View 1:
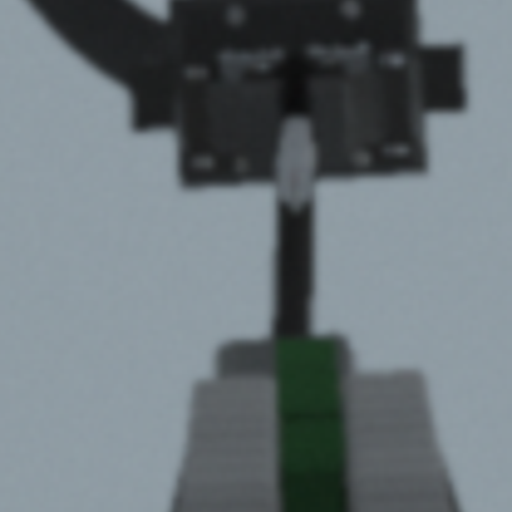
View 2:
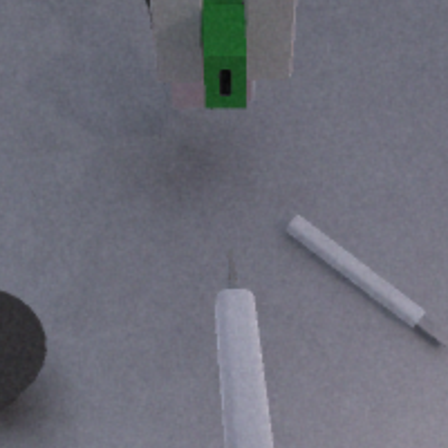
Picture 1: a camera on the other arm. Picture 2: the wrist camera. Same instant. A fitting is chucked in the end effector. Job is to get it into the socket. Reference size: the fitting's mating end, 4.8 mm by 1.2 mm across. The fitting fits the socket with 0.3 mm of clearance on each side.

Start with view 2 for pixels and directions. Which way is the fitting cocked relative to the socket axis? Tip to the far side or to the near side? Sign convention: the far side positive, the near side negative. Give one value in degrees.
16
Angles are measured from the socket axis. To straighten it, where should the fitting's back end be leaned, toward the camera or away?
It should be leaned away from the camera.
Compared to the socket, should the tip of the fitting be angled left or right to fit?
Right.
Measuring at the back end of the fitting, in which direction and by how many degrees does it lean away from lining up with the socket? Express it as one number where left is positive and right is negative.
-2°
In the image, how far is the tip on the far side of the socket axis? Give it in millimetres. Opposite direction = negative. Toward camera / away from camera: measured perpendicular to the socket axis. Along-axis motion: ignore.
5.9
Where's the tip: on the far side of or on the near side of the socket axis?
Far side
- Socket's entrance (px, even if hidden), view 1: [306, 375]
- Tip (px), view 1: [294, 198]
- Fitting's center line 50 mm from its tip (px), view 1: [296, 150]
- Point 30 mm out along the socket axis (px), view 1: [299, 258]
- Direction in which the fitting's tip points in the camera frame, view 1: [0.01, 0.05, -1.00]
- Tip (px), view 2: [230, 260]
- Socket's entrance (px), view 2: [225, 83]
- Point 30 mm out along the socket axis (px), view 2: [230, 198]
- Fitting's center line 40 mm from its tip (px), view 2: [245, 409]
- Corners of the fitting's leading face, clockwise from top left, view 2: [226, 248], [233, 248], [232, 272], [226, 272]
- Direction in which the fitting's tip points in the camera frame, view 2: [-0.05, -0.69, 0.72]
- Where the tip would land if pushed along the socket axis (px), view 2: [224, 109]
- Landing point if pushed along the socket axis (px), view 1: [303, 337]
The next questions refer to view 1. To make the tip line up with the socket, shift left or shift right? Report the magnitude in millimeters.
Right, 0.2 mm
